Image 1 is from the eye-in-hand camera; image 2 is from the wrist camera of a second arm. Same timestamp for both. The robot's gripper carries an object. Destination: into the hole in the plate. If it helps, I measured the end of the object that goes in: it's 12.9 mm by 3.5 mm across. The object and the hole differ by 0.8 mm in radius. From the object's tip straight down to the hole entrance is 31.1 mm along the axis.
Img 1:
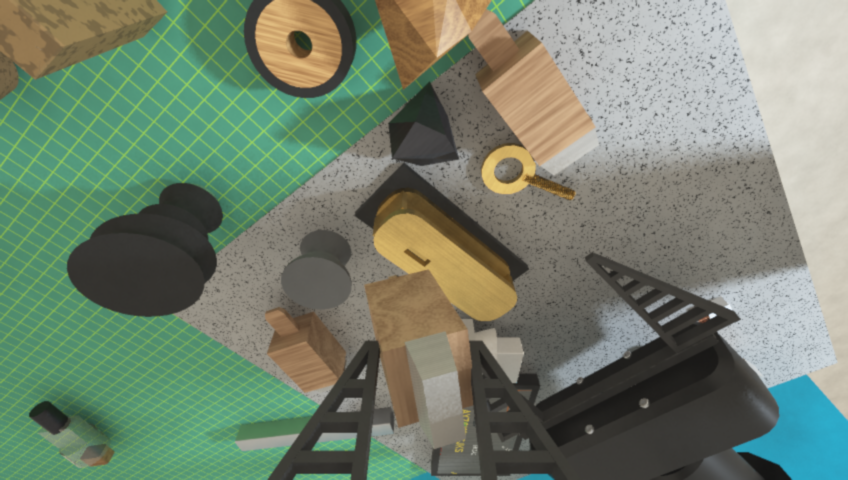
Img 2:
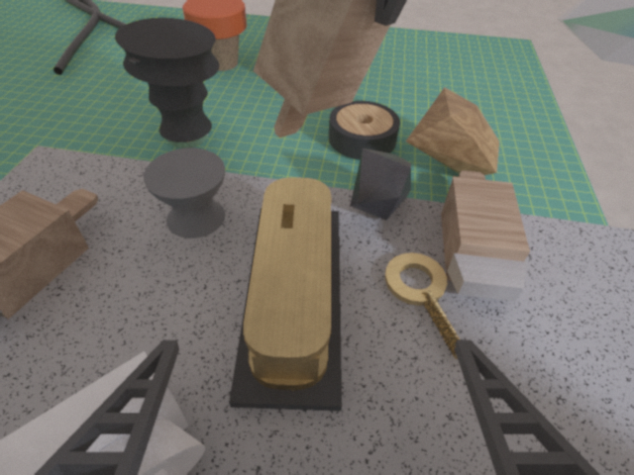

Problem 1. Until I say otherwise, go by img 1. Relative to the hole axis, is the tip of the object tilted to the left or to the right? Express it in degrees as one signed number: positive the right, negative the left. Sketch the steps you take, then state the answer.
Tip at (393, 285)
50 mm back along its center line: (420, 352)
If it were straight, that would be at (387, 386)
The difference has a component of 32.4 px to the right
At about 3.04 px/mm, that's 32.4 / 3.04 = 10.7 mm
Its rear end leans asin(10.7 / 50) = 12° that way, so its tip points to the left
Answer: -12

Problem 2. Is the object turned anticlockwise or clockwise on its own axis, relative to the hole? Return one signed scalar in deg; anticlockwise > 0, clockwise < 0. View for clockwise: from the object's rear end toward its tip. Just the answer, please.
-41

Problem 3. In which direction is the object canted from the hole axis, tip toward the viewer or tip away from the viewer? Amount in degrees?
16° away

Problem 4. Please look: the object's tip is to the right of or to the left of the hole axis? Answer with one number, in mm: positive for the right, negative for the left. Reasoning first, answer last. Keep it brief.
Tip at (393, 285), hole at (417, 256)
Gap along the axis ≈ 31.1 mm
Pushed straight in, it lands at (395, 243)
Its miss has a component of 22.3 px to the left
Scale that way ≈ 2.02 px/mm
Offset = 22.3 / 2.02 = 11.0 mm
Answer: -11.0

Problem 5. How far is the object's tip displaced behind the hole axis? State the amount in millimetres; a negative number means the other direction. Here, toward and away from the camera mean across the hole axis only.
-8.1

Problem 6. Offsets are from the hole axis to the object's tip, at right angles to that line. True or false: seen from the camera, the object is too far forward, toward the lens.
True

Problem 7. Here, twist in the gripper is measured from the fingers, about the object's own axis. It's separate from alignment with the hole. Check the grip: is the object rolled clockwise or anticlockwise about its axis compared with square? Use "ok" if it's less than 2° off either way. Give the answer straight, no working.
anticlockwise
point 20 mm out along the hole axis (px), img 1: (417, 283)
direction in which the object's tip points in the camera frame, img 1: [-0.24, -0.33, 0.91]
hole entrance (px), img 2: (287, 216)
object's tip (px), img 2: (285, 133)
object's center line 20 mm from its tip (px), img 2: (304, 88)
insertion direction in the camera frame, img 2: [-0.03, 0.68, 0.74]
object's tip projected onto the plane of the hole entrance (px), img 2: (287, 194)
